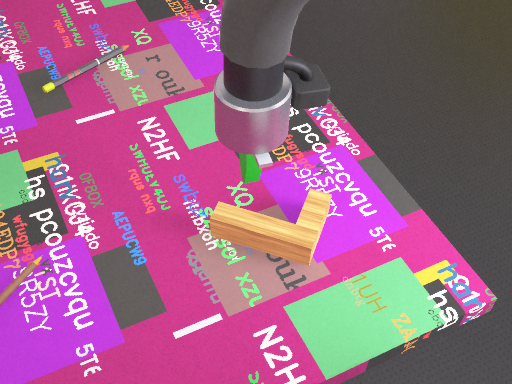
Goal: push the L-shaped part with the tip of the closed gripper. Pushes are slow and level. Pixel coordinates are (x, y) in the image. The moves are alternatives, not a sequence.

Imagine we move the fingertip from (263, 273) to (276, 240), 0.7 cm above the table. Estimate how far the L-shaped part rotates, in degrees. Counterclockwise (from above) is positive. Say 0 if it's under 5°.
0

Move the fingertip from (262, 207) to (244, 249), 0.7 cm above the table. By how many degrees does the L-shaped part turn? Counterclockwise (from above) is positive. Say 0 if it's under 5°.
38

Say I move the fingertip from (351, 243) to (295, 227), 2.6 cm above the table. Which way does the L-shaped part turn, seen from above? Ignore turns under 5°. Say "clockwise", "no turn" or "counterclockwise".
no turn

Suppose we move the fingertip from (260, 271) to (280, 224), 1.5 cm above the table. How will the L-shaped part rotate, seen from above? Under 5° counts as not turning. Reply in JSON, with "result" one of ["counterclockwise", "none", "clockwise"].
{"result": "none"}
